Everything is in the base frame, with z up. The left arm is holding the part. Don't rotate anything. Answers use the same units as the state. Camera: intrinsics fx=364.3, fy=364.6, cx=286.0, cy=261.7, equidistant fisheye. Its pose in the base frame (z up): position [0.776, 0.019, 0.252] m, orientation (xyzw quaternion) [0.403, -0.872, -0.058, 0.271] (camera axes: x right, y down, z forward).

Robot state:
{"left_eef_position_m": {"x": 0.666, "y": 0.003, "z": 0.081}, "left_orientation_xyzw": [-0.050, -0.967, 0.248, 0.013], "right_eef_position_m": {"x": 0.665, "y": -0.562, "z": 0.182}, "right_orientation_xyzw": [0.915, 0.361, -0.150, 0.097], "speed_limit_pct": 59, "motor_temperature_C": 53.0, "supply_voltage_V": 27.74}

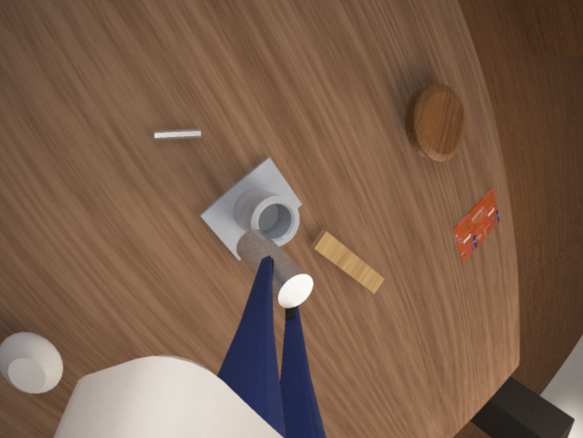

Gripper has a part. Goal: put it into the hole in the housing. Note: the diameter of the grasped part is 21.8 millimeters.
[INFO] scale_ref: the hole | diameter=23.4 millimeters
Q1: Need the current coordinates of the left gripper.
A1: {"x": 0.666, "y": 0.003, "z": 0.081}
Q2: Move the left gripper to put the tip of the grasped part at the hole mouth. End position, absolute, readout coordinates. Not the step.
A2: {"x": 0.665, "y": -0.019, "z": 0.077}
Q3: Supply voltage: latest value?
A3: 27.74 V
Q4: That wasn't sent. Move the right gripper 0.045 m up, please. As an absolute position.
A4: {"x": 0.665, "y": -0.562, "z": 0.227}
